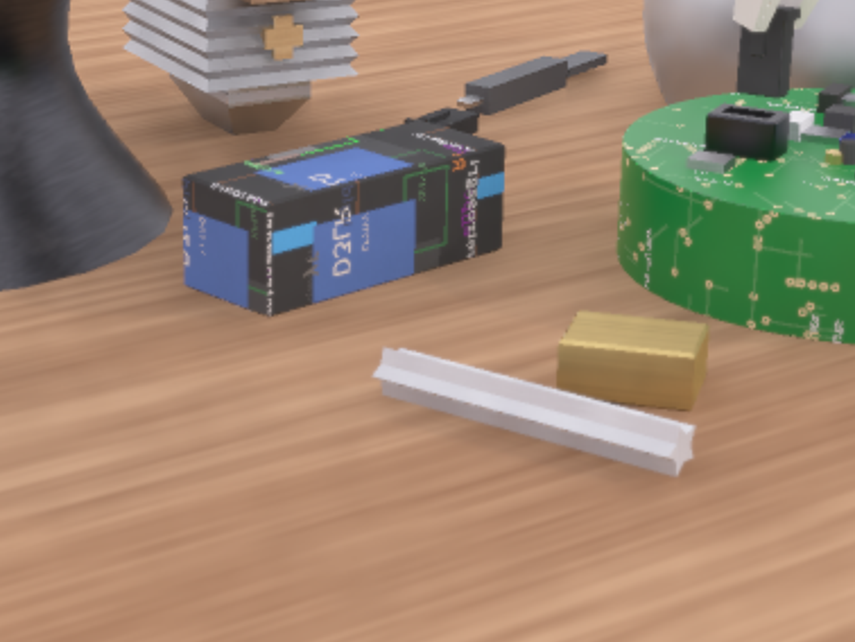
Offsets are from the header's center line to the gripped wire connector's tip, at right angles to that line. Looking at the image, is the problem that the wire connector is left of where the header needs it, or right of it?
It's right of it.

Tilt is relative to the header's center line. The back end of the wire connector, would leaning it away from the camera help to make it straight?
No

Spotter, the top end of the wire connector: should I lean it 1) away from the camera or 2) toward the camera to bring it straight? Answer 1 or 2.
2
